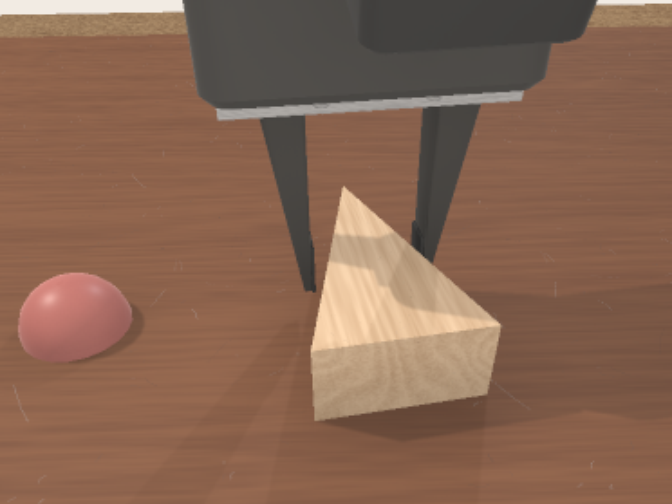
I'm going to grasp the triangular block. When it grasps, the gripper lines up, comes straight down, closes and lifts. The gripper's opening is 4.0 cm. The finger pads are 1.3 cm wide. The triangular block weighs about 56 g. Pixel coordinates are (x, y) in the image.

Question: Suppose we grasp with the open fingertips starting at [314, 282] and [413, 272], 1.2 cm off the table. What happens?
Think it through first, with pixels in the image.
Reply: Way in: clear.
The fingers overlap it by 1.9 cm from their tips.
Width at the pads: 2.8 cm
Once gripped, the pads press on it about 15° from head-on.
Weight: about 56 g
Center of mass: [379, 309], 2.5 cm horizontally from the middle of where it's gripped
The pads can hold that.
Answer: It's held firmly, and lifts cleanly.
